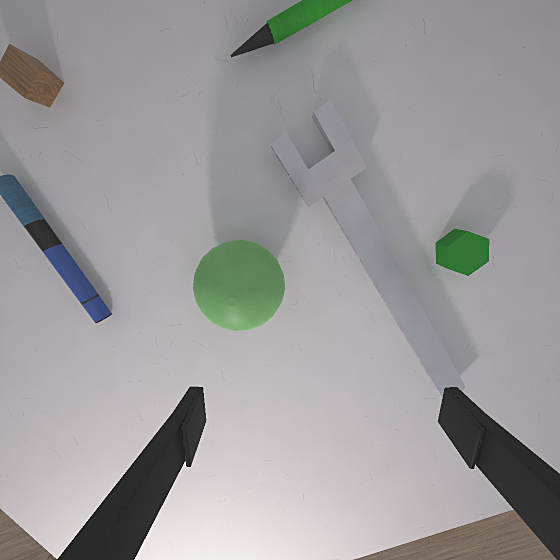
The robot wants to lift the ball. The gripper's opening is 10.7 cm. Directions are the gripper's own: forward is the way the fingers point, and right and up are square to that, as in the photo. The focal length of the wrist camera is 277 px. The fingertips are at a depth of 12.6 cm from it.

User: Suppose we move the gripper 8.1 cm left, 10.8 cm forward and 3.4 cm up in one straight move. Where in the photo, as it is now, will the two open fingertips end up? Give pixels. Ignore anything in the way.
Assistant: (136, 270) and (270, 270)

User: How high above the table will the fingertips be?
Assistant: 3.8 cm

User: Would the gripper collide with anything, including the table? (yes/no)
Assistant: yes
